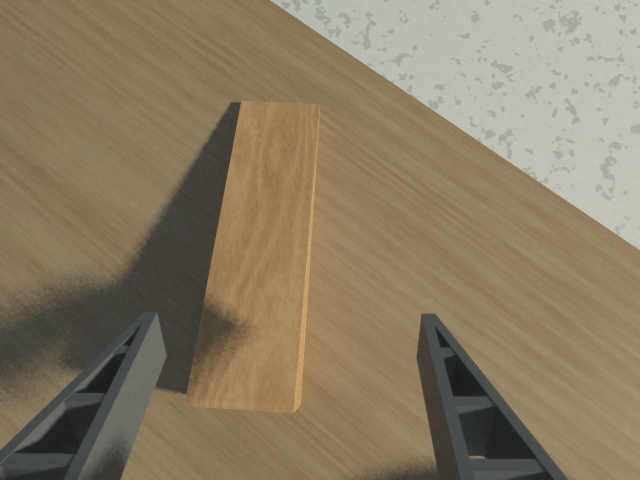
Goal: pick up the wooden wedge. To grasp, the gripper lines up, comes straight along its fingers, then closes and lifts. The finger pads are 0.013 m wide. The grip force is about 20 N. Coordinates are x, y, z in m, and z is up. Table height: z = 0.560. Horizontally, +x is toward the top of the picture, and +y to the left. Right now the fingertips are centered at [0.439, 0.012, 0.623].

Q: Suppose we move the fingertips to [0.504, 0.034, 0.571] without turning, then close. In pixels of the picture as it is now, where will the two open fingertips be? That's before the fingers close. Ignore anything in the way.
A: [159, 164] and [324, 163]

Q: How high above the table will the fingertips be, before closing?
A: 0.011 m

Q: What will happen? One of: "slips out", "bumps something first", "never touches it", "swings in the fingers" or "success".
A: success
